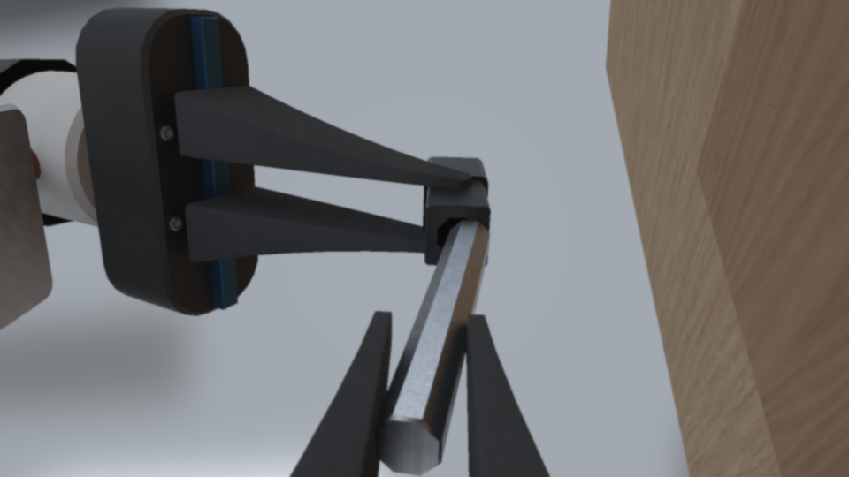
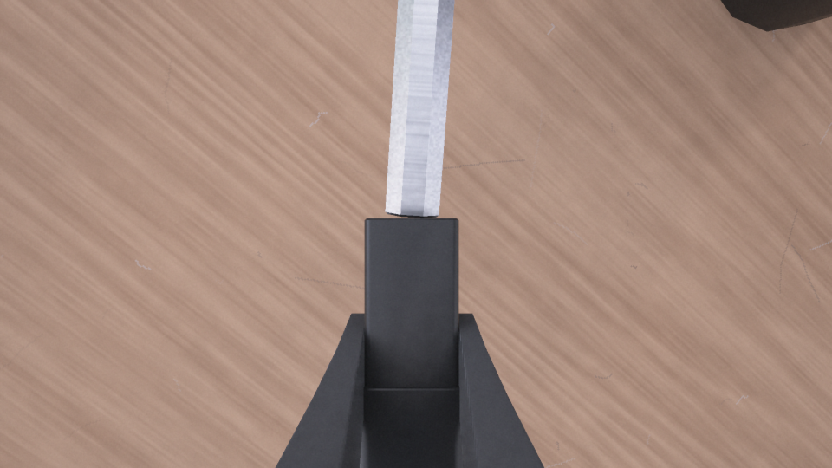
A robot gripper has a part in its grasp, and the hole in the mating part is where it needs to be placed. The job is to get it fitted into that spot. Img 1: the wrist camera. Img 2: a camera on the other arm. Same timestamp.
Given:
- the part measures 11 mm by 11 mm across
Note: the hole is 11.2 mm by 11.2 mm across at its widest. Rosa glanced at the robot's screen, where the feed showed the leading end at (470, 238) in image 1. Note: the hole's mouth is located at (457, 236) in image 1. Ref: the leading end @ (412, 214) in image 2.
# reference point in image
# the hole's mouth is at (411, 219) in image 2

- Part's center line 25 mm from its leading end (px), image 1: (458, 275)
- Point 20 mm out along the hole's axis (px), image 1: (458, 261)
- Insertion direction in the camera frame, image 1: [0.03, -0.31, 0.95]
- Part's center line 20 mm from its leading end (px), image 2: (418, 117)
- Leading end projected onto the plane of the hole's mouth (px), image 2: (412, 219)
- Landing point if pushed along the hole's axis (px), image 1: (469, 237)
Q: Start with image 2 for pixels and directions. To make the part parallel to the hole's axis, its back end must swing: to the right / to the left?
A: Left
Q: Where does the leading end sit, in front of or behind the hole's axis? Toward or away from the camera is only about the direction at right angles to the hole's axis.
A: Behind
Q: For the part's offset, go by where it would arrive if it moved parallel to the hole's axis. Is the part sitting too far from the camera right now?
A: Yes
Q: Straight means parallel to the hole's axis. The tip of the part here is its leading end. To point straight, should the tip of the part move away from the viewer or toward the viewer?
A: toward
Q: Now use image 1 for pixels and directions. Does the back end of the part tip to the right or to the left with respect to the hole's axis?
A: Left
